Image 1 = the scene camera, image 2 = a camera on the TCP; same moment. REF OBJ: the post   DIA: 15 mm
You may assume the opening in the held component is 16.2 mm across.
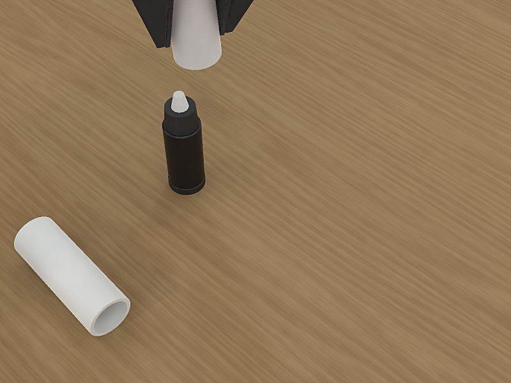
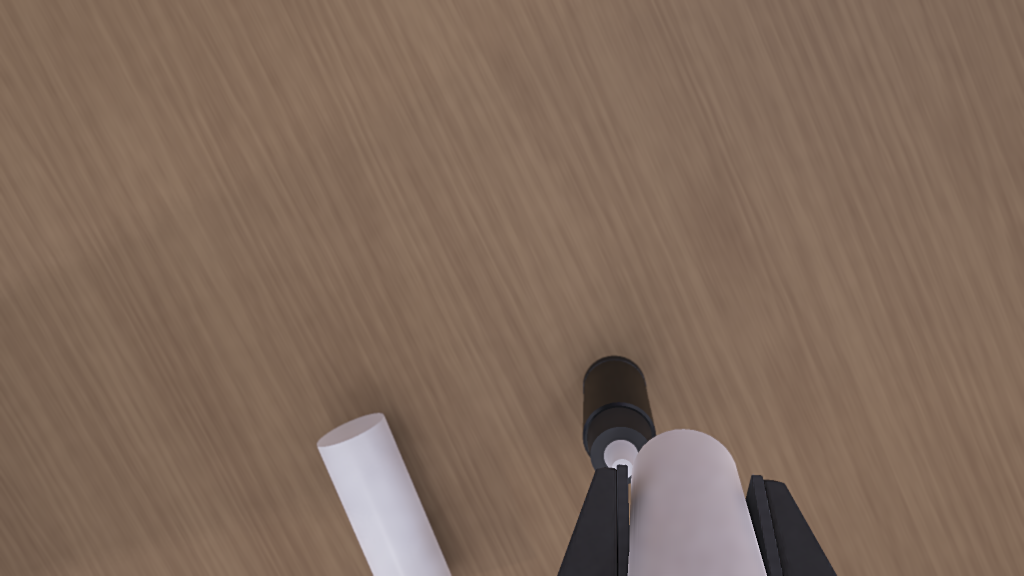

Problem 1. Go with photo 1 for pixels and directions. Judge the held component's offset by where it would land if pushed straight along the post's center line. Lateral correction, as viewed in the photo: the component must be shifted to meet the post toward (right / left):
Left
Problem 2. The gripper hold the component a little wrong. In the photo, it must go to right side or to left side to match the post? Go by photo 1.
Left side
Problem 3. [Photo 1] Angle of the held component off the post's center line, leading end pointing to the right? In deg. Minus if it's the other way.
4
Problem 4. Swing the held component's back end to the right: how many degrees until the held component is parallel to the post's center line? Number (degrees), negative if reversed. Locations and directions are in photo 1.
4
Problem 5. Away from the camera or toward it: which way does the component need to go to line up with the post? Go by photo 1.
toward
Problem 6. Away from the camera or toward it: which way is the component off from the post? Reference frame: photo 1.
away
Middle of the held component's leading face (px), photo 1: (197, 53)
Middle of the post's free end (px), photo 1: (178, 94)
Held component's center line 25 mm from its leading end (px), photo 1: (189, 4)
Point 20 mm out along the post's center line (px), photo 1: (175, 57)
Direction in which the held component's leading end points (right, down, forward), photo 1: [0.06, 0.62, 0.78]
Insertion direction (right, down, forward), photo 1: [-0.01, 0.63, 0.77]
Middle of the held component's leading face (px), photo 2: (684, 478)
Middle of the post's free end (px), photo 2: (622, 469)
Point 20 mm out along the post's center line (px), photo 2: (626, 514)
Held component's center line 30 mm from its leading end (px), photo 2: (693, 559)
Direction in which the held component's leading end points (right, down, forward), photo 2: [0.16, -0.17, 0.97]
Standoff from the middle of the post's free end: 14 mm
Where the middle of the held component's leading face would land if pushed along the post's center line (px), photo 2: (675, 448)
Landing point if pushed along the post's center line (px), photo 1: (199, 80)
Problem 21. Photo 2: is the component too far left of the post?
no
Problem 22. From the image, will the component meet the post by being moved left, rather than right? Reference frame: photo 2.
Yes
